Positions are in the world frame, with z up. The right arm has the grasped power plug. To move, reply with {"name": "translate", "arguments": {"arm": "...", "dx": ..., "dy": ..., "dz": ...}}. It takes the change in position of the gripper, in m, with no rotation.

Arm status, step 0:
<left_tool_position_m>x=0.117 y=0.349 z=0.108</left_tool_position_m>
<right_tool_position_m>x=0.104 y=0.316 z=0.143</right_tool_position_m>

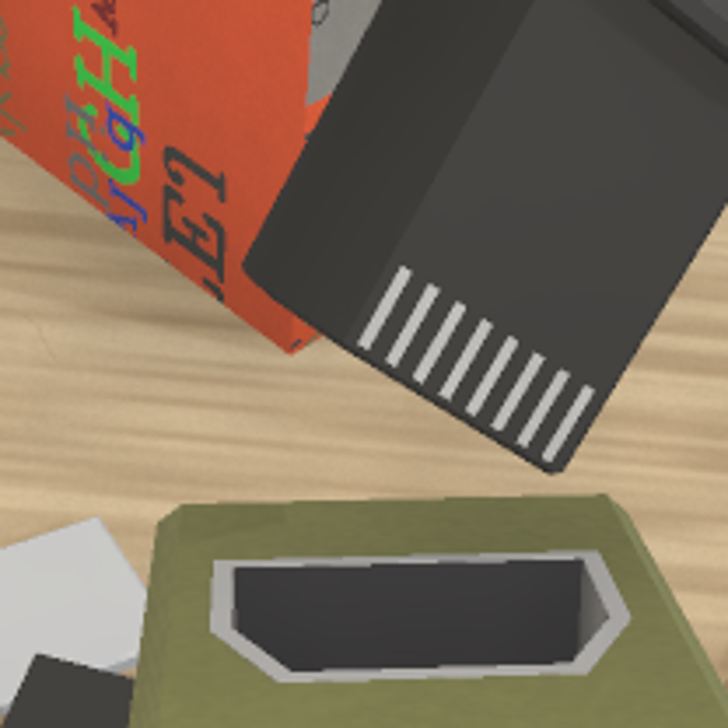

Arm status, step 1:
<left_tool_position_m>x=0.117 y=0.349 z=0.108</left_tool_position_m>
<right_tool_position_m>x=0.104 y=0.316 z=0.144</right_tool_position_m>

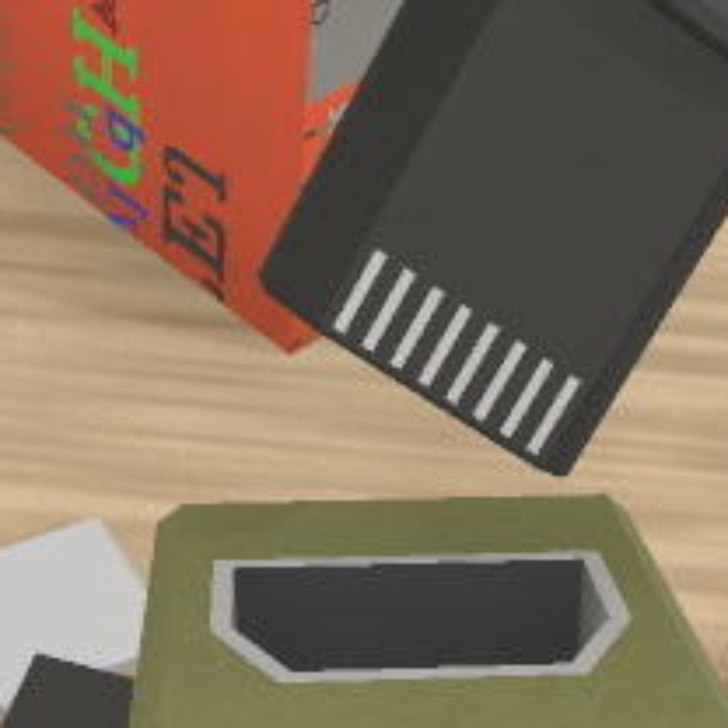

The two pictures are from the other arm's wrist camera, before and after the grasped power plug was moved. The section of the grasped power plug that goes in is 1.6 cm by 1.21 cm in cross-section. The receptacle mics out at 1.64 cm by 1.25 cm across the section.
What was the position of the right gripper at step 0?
x=0.104 y=0.316 z=0.143
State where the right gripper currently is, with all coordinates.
x=0.104 y=0.316 z=0.144
